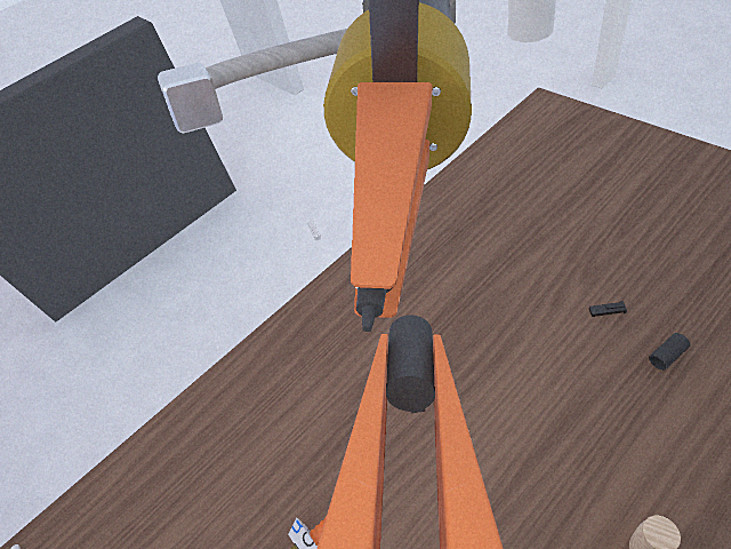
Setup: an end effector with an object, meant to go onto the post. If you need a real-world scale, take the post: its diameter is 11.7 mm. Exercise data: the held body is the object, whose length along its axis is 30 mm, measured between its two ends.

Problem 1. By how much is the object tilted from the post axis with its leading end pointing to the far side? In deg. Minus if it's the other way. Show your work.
If it were straight, the object would be seen about 56° from end-on
It's seen about 39° from end-on
Its rear end leans 56 - 39 = 17° to the near side, so its leading end points to the far side
Answer: 17
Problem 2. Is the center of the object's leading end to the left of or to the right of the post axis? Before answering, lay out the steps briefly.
Leading end at (410, 331), post at (367, 329)
Gap along the axis ≈ 4.1 mm
Pushed straight on, it lands at (411, 322)
Its miss has a component of 43.3 px right
Scale that way ≈ 2.72 px/mm
Offset = 43.3 / 2.72 = 15.9 mm
Answer: right
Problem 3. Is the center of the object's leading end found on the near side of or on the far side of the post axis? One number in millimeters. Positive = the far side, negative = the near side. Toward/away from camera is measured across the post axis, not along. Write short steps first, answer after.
Leading end at (410, 331), post at (367, 329)
Gap along the axis ≈ 4.1 mm
Pushed straight on, it lands at (411, 322)
Its miss has a component of 11.5 px to the near side
Scale that way ≈ 1.55 px/mm
Offset = 11.5 / 1.55 = 7.4 mm
Answer: -7.4
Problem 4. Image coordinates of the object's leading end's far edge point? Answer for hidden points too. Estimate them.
(408, 347)
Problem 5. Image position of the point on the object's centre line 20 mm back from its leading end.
(410, 370)
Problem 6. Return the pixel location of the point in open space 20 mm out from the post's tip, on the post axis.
(361, 376)
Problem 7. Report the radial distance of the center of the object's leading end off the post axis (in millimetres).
17.5 mm
